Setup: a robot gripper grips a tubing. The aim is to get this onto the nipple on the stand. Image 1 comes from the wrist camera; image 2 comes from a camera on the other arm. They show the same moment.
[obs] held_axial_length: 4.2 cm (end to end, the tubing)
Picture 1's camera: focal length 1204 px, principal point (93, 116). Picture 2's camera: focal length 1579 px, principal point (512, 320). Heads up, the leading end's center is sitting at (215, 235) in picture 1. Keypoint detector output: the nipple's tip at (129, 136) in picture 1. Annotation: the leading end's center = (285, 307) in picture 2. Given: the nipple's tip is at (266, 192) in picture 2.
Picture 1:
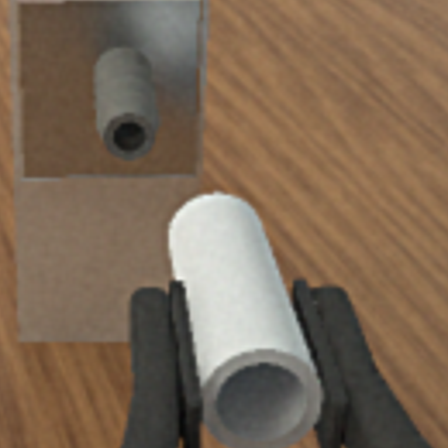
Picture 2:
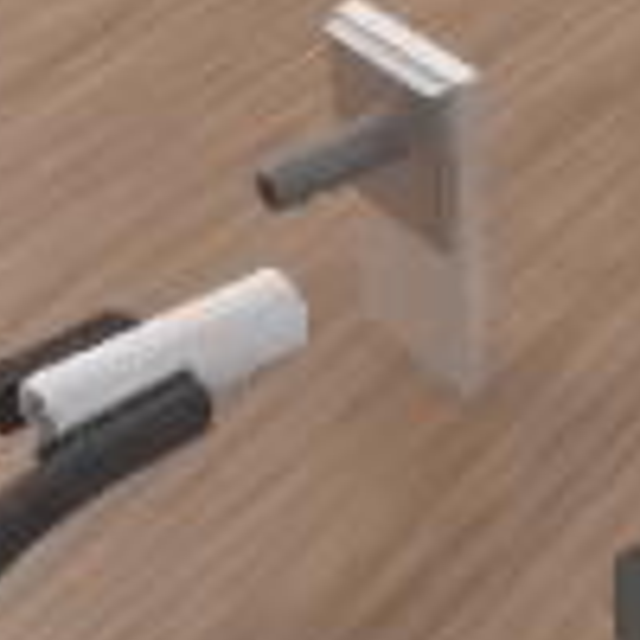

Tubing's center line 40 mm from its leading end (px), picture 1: (258, 392)
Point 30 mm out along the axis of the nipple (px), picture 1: (139, 240)
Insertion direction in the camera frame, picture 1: [-0.01, -0.39, 0.92]
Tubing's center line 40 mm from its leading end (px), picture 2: (54, 417)
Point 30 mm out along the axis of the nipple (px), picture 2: (98, 272)
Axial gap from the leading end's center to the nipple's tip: 6.4 mm
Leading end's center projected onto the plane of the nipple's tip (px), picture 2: (318, 289)
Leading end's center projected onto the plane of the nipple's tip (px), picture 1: (210, 214)
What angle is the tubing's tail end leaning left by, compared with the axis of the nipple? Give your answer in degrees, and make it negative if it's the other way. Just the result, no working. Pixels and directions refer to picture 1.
-1
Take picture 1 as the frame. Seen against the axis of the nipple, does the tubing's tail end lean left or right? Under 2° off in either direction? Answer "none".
none
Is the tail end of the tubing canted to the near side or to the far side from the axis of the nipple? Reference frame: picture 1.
Near side
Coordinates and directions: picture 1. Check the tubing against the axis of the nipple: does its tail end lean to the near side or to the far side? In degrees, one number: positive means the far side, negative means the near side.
-3
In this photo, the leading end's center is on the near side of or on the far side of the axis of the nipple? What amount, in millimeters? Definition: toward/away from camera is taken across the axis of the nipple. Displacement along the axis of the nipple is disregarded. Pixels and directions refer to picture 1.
Far side, 14.4 mm
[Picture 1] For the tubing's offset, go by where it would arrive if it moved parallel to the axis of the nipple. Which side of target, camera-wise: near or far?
Far.
